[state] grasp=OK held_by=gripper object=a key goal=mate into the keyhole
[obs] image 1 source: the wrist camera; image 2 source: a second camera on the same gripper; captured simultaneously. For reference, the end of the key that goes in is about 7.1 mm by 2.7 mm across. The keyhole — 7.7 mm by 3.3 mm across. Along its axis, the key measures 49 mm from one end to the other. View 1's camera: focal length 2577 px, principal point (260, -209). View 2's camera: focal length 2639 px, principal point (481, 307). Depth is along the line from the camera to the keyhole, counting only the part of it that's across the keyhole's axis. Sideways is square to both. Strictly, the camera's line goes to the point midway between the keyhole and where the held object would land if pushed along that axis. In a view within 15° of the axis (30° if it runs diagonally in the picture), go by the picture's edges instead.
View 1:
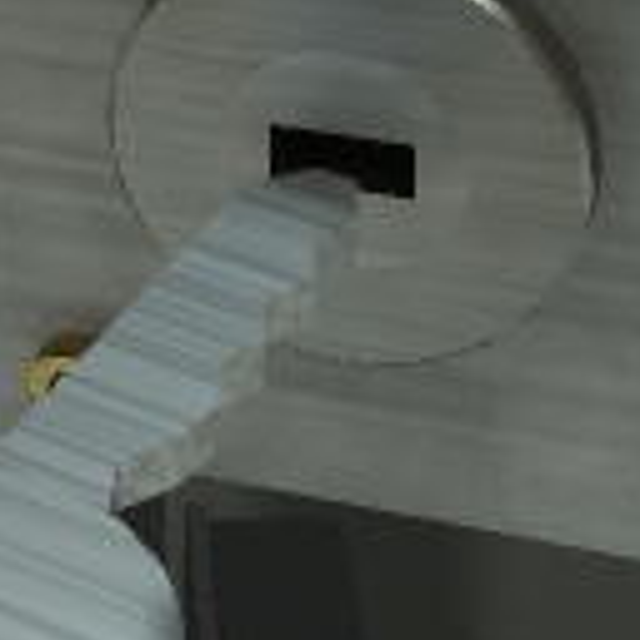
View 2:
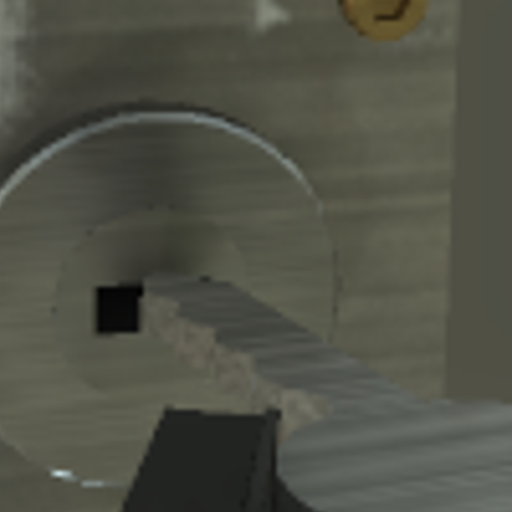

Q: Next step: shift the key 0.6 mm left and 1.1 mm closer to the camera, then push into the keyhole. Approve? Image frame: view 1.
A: Not yet. Swing the key's back end 10.0 degrees right and 4.5 degrees closer to the camera, pivoting on its leading end. Roll it 3.2 degrees counterclockwise, as seen from its back end. Then make that move, and guide it straight in.
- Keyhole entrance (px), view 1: (341, 161)
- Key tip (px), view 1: (336, 196)
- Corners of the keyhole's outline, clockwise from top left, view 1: (269, 123), (415, 145), (414, 199), (269, 176)
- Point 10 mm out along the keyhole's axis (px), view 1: (285, 271)
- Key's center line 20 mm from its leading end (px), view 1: (134, 423)
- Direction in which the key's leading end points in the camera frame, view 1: [0.47, -0.38, 0.80]
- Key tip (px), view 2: (157, 295)
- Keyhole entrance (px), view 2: (153, 306)
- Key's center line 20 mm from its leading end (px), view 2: (314, 396)
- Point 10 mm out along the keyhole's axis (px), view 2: (197, 359)
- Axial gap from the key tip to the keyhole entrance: 1.4 mm
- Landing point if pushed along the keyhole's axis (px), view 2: (151, 288)
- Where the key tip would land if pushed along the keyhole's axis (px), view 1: (343, 181)
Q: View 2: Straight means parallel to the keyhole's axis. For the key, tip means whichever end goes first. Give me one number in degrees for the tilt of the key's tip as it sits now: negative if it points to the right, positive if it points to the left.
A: +11.0°
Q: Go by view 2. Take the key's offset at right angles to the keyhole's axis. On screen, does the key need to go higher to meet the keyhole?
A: No
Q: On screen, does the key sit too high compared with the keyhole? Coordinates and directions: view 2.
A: Yes
